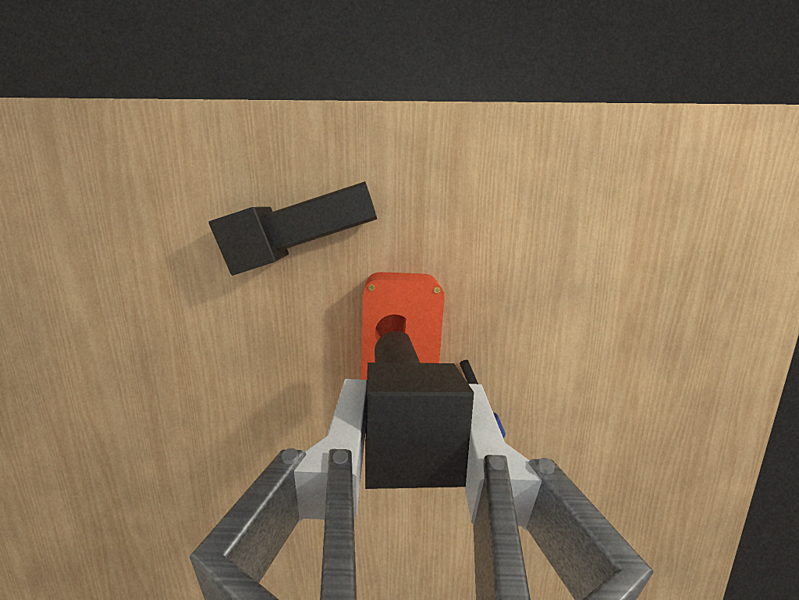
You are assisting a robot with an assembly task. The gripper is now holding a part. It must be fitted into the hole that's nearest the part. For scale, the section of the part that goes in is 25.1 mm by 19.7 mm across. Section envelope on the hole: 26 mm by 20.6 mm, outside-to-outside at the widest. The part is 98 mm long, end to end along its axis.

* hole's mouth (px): [394, 332]
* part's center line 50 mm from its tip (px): [404, 385]
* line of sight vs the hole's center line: 20°
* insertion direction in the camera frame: [-0.03, -0.25, 0.97]
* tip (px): [395, 351]
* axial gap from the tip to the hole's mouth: 34.0 mm

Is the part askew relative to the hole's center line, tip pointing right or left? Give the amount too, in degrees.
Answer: left, 3°

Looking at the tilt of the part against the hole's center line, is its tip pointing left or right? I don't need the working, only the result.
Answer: left

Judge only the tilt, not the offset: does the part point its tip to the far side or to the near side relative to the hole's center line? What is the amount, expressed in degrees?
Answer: far side, 4°

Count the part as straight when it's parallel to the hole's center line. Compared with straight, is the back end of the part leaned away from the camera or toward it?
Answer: Toward the camera

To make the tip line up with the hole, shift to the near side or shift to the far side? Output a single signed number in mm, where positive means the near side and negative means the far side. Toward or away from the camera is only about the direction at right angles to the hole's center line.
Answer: -0.3
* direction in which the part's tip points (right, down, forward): [-0.08, -0.17, 0.98]
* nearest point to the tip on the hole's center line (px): [395, 351]
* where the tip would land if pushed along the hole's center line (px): [394, 332]
